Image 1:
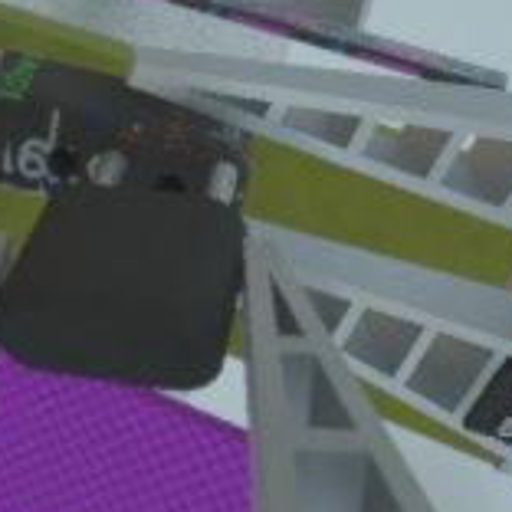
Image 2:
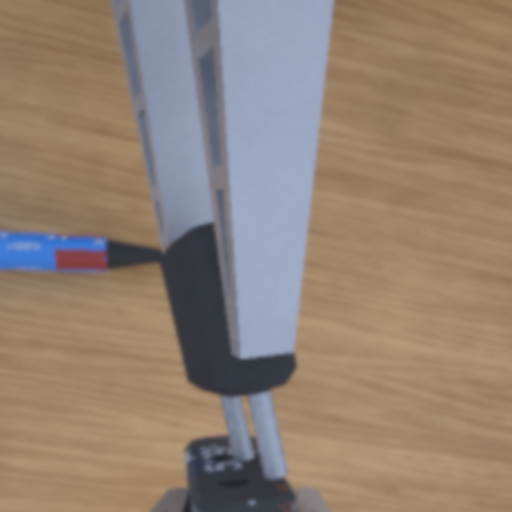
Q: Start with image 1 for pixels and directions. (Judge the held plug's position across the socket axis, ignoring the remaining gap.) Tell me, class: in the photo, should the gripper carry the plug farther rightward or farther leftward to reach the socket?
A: It should carry it farther leftward.
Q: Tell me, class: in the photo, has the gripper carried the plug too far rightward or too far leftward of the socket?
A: It has carried it too far rightward.
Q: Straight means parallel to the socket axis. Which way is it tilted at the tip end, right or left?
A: right
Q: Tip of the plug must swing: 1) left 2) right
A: 1
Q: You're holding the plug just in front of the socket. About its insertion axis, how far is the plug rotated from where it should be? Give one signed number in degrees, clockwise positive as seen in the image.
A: -11°
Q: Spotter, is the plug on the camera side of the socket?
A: Yes
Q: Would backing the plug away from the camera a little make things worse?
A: No
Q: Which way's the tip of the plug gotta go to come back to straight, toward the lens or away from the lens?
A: Away
